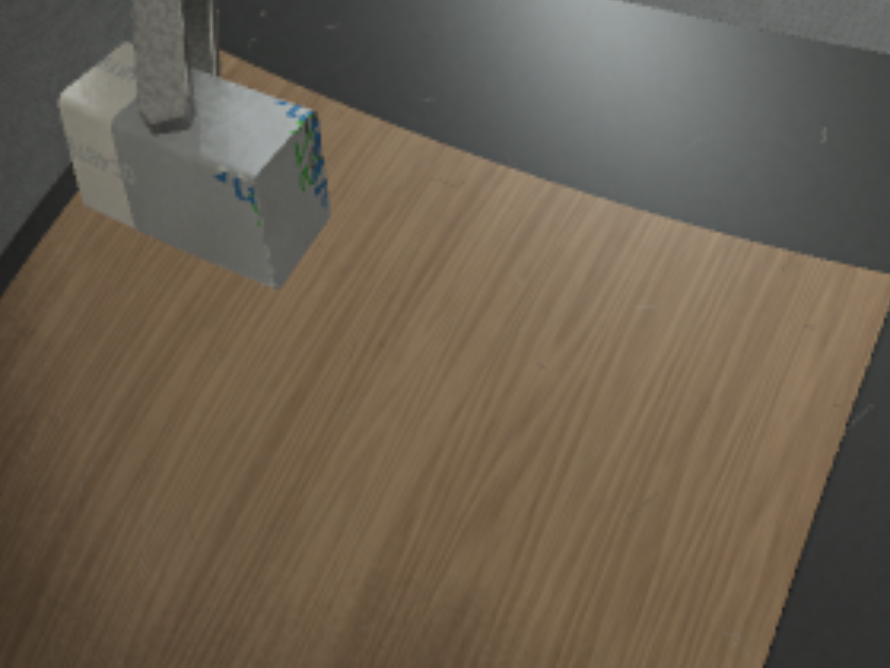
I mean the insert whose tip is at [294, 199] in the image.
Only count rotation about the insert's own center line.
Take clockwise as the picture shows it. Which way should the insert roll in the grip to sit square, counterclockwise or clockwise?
Counterclockwise

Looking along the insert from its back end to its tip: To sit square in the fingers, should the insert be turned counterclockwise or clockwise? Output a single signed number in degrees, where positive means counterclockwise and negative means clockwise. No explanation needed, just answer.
-18

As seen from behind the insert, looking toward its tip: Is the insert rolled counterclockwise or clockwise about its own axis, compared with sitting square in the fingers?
Counterclockwise
